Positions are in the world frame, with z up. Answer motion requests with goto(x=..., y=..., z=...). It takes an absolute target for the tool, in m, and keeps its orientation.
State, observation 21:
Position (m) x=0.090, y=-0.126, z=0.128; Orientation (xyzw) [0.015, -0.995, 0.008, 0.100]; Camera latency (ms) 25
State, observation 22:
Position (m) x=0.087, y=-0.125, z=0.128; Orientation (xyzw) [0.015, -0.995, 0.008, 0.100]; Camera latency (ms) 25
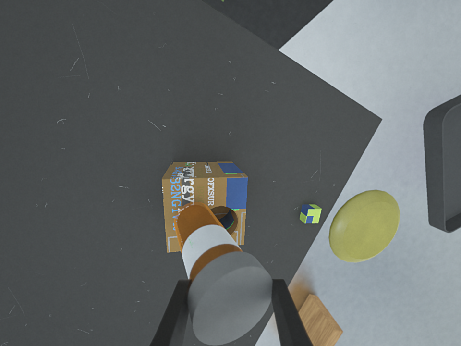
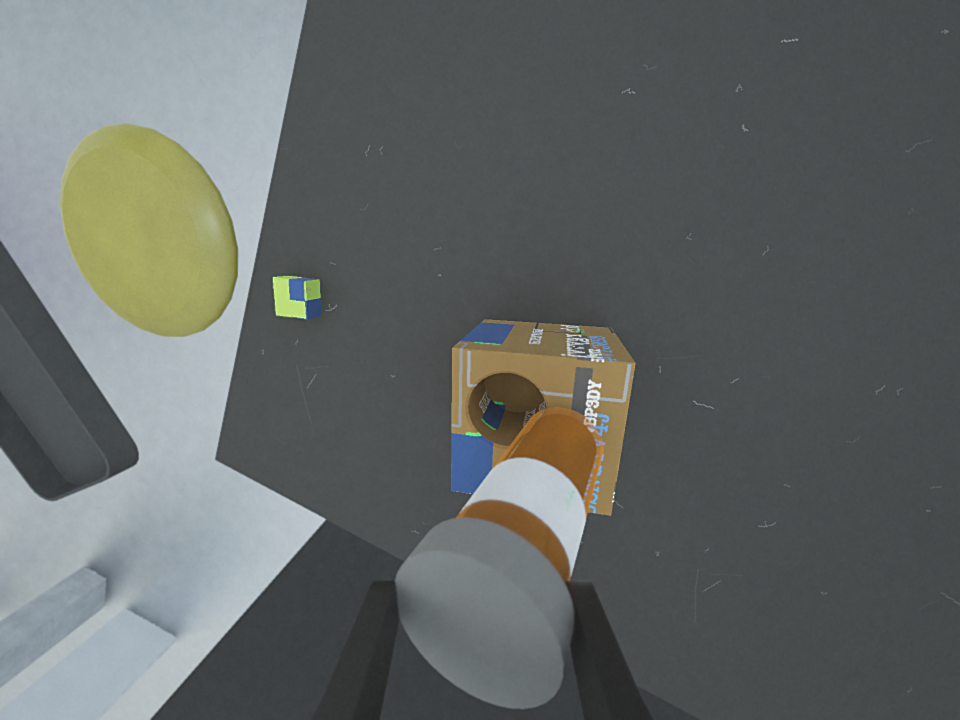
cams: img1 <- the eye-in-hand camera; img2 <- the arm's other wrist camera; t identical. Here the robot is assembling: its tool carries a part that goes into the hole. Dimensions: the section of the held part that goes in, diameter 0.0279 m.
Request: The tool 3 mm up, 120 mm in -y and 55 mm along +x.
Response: goto(x=0.142, y=-0.245, z=0.131)
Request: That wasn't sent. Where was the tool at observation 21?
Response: x=0.090, y=-0.126, z=0.128
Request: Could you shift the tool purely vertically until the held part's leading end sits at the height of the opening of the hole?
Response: goto(x=0.087, y=-0.125, z=0.124)
